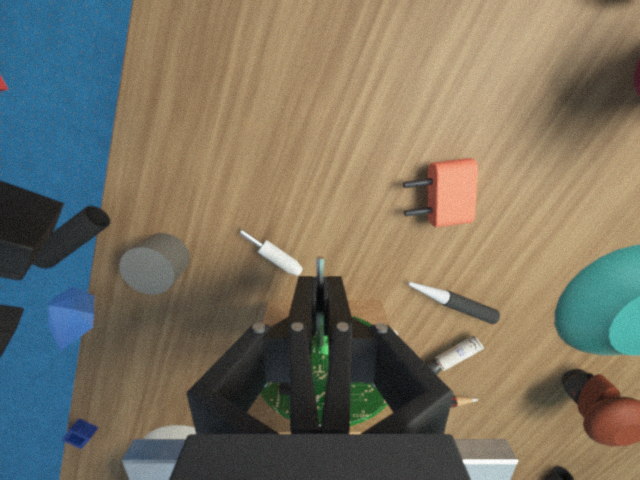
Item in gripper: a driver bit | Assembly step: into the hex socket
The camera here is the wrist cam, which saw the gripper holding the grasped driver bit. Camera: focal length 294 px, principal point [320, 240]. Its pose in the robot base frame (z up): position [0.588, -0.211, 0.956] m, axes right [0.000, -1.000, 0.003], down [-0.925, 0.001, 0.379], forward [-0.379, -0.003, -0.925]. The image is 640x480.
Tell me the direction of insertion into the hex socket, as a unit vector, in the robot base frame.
[-1.00, 0.00, 0.00]

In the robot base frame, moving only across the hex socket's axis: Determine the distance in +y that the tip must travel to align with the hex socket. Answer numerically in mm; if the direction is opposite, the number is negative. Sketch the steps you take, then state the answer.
Move right ≈ 3.7 mm, along [0.00, -1.00, 0.02]
Move away from the camera ≈ 5.5 mm, along [0.00, -0.02, -1.00]
y: 3.7 × -1.0 + 5.5 × -0.02 = -3.8 mm
Answer: -3.8

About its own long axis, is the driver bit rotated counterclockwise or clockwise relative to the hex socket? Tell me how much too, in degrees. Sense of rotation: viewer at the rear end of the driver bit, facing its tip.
Hard to tell from this view: probably between 22 degrees clockwise and 24 degrees counterclockwise. A closer look or another angle would help.

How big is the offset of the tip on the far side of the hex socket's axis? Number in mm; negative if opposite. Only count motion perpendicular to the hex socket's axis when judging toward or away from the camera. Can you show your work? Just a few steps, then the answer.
Tip at [320, 345], hex socket at [326, 340]
Gap along the axis ≈ 1.4 mm
Pushed straight in, it lands at [320, 347]
Its miss has a component of 6.6 px toward the camera
Scale that way ≈ 1.2 px/mm
Offset = 6.6 / 1.2 = 5.5 mm
Answer: -5.5

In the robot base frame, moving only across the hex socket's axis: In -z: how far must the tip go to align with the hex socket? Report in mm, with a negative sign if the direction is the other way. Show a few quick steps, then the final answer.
Move right ≈ 3.7 mm, along [0.00, -1.00, 0.02]
Move away from the camera ≈ 5.5 mm, along [0.00, -0.02, -1.00]
z: 3.7 × 0.02 + 5.5 × -1.0 = -5.4 mm
Answer: 5.4

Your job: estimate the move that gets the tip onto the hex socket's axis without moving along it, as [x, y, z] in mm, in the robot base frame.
[0.0, -3.8, -5.4]

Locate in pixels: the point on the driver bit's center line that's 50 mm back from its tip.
[320, 268]

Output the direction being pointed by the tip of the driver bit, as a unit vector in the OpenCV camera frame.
[0.00, 0.93, 0.38]

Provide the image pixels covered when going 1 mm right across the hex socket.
1.7

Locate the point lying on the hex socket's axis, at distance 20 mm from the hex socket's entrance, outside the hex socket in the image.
[326, 312]
